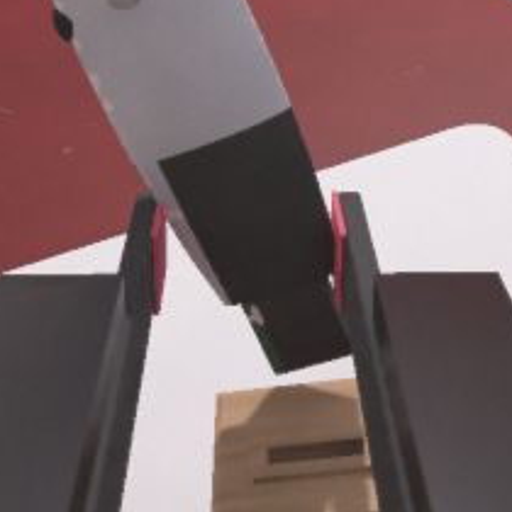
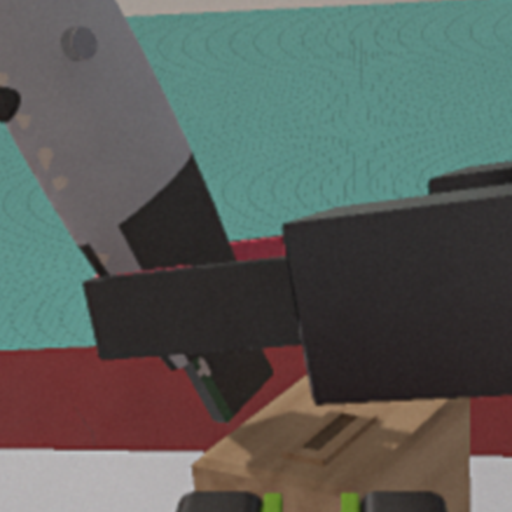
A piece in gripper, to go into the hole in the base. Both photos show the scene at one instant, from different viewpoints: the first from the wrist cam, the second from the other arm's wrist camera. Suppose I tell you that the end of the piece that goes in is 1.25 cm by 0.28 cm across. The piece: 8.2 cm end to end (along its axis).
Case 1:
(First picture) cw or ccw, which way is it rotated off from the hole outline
cw
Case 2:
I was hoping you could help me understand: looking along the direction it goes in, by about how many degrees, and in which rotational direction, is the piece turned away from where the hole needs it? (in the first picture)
11° clockwise
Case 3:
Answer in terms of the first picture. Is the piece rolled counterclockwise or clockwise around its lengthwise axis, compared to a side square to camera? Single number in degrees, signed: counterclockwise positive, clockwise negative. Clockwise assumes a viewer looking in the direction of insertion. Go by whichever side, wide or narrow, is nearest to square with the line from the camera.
-23
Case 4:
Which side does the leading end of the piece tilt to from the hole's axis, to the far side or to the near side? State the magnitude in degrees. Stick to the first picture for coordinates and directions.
near side, 15°
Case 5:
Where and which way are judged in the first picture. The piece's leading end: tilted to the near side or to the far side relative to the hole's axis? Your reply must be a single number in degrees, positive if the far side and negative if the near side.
-15
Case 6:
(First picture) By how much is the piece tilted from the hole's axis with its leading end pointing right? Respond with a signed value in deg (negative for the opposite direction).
15
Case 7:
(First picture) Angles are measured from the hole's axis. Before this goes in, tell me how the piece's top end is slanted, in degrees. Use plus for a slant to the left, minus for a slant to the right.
+15°
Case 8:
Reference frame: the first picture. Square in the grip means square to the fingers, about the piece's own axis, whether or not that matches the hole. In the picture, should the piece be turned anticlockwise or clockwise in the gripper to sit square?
anticlockwise
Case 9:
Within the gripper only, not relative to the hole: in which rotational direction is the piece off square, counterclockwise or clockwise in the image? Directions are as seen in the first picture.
Clockwise
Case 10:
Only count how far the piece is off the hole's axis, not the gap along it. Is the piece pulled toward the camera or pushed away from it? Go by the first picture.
pushed
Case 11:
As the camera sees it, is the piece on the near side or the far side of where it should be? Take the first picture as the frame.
the far side
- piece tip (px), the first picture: (317, 360)
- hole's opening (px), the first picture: (315, 451)
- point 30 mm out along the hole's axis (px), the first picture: (283, 263)
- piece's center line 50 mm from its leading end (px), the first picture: (164, 38)
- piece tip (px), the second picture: (245, 398)
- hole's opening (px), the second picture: (330, 431)
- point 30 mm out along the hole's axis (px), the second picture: (316, 235)
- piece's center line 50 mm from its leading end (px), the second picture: (84, 102)
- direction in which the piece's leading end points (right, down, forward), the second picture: [0.37, 0.71, 0.61]
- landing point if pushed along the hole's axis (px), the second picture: (246, 411)
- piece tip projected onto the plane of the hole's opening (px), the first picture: (319, 372)
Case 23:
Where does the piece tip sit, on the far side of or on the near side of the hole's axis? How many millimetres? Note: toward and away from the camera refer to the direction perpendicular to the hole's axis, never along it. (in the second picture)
far side, 9.4 mm
